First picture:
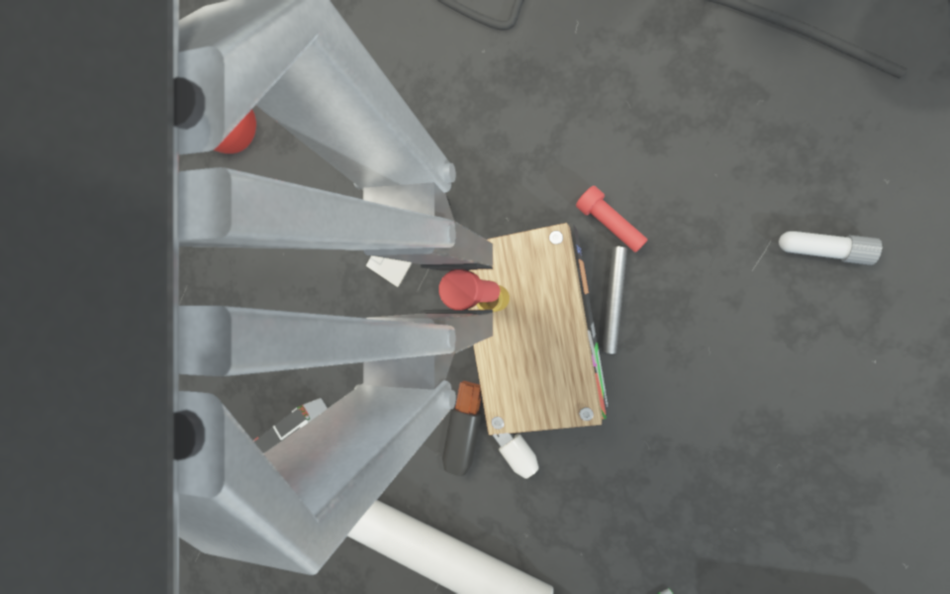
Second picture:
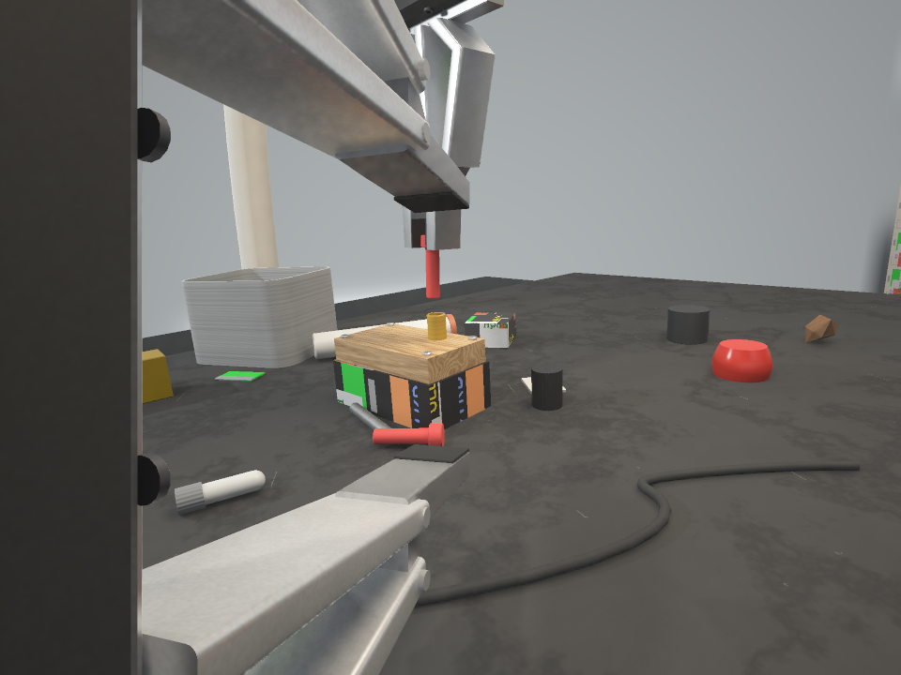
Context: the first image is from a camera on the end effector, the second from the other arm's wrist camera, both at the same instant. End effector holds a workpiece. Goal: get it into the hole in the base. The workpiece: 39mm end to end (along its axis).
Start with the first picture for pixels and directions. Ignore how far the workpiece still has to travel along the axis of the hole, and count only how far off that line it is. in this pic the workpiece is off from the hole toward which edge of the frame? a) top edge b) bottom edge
a
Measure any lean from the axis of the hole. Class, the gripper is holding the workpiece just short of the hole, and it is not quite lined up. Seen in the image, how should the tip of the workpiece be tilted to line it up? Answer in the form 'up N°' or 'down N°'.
up 2°
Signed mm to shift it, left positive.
3.9 mm
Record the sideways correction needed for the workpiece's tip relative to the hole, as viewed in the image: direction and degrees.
Left, 2°
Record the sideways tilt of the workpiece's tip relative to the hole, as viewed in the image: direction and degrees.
Right, 2°
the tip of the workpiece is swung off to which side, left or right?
right
